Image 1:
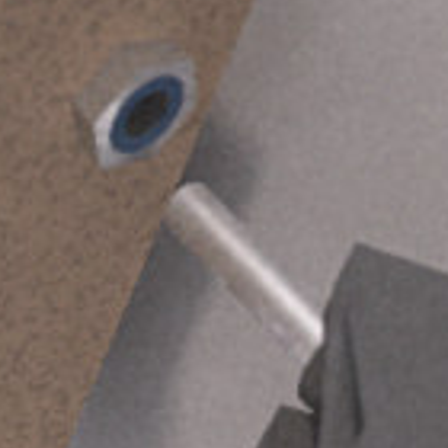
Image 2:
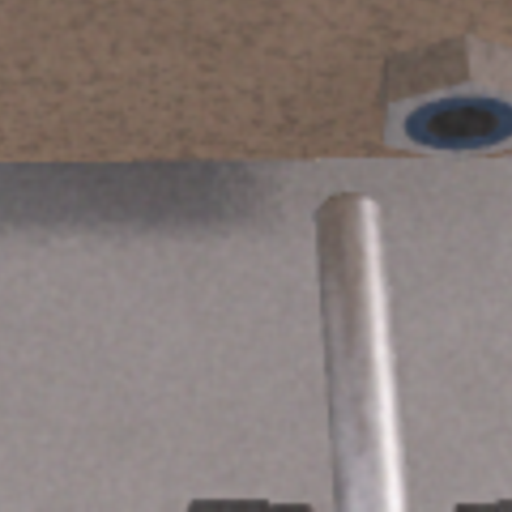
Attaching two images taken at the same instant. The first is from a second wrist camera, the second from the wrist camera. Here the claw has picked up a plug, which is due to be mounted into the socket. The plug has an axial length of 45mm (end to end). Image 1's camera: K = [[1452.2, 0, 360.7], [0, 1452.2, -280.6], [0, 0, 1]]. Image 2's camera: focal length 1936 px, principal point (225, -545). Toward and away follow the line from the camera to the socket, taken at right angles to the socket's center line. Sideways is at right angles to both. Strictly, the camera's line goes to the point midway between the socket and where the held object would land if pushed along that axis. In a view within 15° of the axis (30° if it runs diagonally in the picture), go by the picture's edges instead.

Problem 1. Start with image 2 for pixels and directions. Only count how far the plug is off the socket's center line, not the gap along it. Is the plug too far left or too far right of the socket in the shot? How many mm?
Left, 7.1 mm
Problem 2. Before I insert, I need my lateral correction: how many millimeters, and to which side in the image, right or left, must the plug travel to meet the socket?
7.1 mm, right
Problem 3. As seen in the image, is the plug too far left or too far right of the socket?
Too far left
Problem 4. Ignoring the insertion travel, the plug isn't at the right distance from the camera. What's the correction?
Bring it closer to the camera.
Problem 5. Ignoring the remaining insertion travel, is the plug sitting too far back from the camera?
Yes.
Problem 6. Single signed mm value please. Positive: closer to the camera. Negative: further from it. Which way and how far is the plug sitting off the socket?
-3.6
